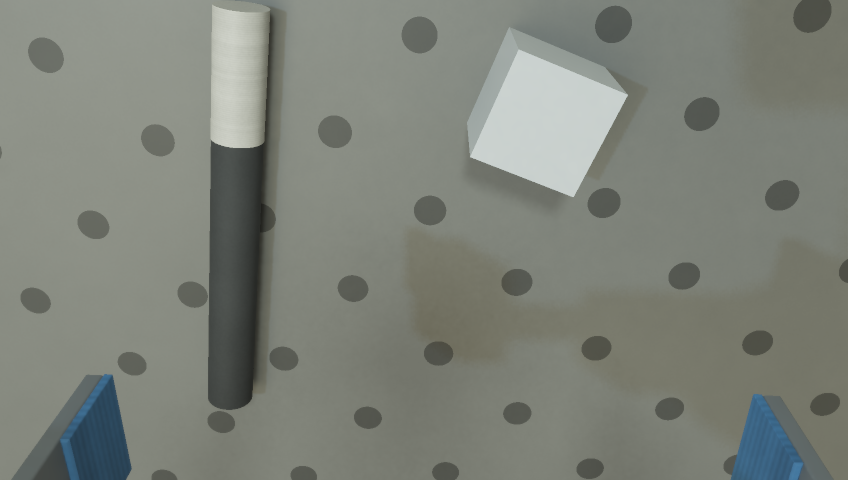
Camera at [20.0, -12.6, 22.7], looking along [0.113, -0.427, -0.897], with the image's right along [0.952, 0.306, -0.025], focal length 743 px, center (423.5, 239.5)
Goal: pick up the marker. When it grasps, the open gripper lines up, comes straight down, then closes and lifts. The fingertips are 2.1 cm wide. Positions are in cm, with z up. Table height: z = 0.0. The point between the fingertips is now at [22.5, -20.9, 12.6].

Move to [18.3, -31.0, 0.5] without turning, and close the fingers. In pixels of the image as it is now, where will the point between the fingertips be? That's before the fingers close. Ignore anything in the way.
[244, 384]

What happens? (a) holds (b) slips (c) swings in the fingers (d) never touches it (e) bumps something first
a

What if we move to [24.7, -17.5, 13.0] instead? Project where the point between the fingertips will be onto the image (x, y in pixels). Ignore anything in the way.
[637, 323]

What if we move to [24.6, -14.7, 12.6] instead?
[703, 147]

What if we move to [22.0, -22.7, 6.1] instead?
[394, 311]

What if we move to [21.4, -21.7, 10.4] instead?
[368, 376]

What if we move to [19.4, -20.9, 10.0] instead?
[286, 305]
